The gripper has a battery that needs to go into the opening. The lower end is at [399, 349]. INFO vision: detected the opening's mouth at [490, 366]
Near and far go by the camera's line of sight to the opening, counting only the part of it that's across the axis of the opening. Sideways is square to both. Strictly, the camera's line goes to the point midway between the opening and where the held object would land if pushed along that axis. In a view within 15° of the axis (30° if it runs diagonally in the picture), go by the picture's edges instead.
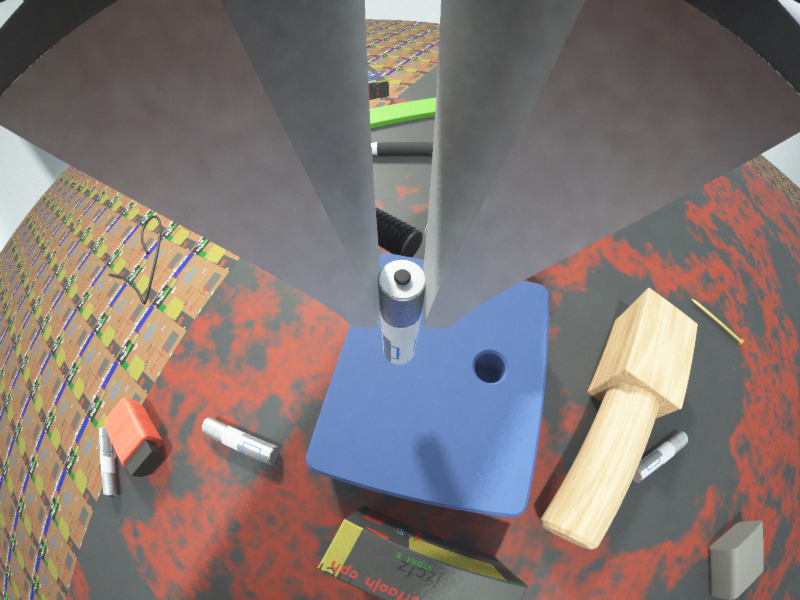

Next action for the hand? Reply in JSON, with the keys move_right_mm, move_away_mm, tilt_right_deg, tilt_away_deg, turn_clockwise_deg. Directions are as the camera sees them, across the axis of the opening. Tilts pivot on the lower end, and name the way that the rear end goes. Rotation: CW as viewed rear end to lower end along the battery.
{"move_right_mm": 34.1, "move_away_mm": 14.1, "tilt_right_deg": -3, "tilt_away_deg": 0, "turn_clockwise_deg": 0}

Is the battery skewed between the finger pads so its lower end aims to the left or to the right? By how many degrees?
1° left
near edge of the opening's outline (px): [486, 381]
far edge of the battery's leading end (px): [404, 336]
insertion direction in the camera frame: [0.03, 0.50, 0.86]
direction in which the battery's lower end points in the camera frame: [-0.02, 0.48, 0.88]
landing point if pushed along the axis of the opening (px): [400, 372]
